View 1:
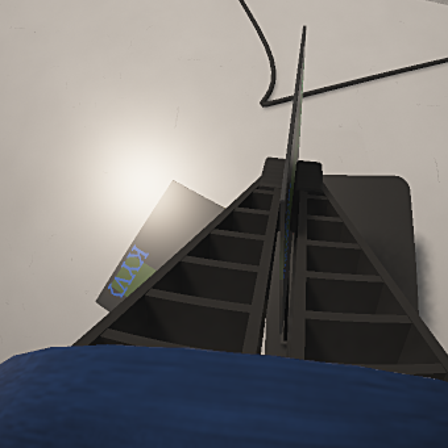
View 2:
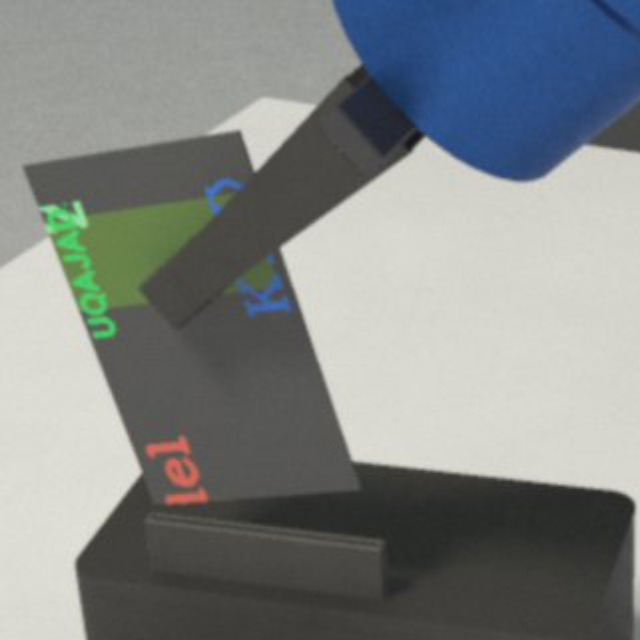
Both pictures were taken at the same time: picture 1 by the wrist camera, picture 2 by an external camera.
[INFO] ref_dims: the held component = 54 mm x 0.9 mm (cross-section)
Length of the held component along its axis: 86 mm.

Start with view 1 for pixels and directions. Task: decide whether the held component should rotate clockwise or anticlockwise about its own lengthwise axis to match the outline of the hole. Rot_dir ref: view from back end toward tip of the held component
Anticlockwise
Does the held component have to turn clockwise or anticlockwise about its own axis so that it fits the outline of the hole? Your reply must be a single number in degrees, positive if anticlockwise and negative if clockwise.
4
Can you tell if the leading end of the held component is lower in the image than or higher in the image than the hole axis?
Higher
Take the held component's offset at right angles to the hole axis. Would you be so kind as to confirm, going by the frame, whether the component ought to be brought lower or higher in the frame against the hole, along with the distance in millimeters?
Lower, 1 mm
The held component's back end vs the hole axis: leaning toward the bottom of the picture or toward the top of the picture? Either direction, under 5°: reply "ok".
Up
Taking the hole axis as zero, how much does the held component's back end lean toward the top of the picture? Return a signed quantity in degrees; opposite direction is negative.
14
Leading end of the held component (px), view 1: [288, 265]
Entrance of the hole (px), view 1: [287, 272]
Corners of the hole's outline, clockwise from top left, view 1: [287, 209], [291, 209], [287, 338], [283, 338]
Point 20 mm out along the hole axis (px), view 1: [288, 263]
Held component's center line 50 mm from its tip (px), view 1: [291, 190]
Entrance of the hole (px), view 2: [263, 529]
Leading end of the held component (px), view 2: [255, 497]
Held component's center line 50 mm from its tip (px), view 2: [184, 301]
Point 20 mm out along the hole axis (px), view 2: [256, 454]
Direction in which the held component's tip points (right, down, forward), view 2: [0.27, 0.86, 0.42]
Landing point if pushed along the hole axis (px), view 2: [258, 529]
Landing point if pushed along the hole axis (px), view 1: [288, 269]
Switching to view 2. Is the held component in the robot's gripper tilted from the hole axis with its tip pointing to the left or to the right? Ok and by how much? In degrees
Right, 13°
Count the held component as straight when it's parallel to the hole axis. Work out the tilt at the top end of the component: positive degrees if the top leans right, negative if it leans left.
-13°
